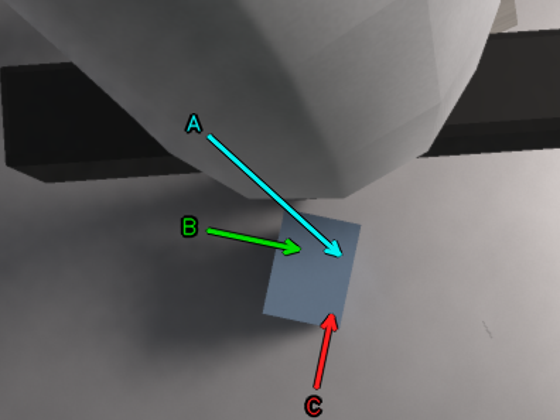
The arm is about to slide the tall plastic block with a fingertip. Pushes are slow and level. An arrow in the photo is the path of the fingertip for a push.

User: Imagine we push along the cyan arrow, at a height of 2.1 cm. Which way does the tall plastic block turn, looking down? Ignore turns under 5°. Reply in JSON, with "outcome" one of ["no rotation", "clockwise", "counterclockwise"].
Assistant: {"outcome": "clockwise"}
